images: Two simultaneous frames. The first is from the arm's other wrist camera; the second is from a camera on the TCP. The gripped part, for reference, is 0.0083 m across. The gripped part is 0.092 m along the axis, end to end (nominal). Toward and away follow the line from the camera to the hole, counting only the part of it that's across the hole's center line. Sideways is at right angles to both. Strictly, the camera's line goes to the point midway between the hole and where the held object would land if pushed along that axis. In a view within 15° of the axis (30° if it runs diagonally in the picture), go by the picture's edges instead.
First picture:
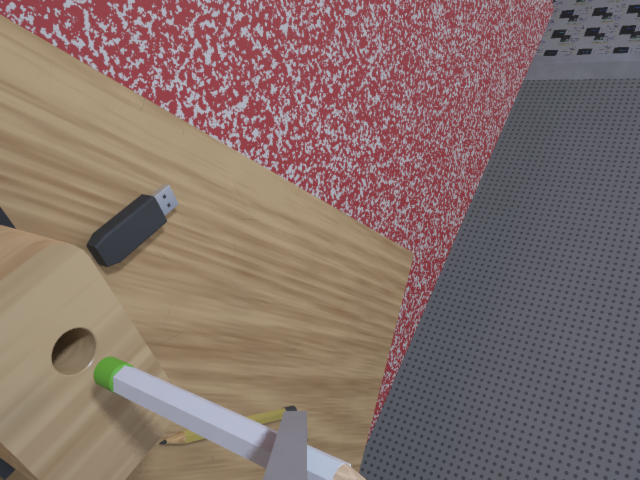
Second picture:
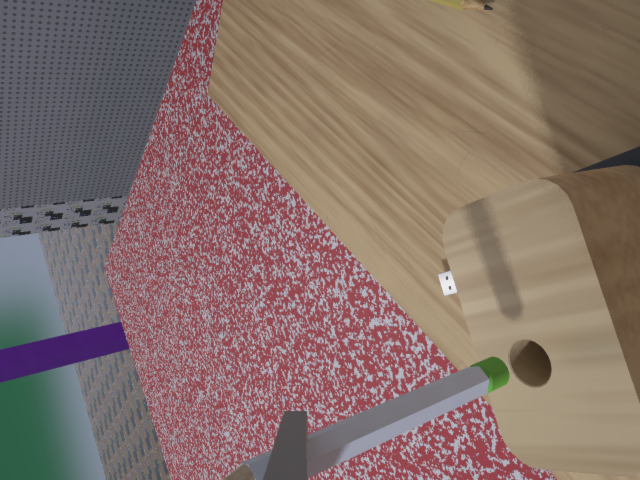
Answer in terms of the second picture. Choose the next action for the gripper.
It's lined up and straight, so push it straight in.
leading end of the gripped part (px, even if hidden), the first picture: [104, 370]
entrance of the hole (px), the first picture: [75, 351]
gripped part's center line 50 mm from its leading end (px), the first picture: [235, 432]
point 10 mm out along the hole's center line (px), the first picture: [95, 361]
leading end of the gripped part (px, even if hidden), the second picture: [498, 370]
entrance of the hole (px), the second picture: [529, 362]
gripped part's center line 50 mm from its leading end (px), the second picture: [360, 432]
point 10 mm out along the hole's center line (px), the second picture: [507, 372]
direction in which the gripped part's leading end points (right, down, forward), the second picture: [0.80, -0.15, 0.58]
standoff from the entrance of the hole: 13.9 mm
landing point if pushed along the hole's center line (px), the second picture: [528, 357]
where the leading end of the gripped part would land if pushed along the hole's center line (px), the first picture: [76, 356]
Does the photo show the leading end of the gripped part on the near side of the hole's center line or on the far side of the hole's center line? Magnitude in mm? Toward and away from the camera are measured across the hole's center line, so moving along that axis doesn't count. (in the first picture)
far side, 1.4 mm
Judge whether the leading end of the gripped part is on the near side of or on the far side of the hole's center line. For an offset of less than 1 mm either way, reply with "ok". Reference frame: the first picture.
far side
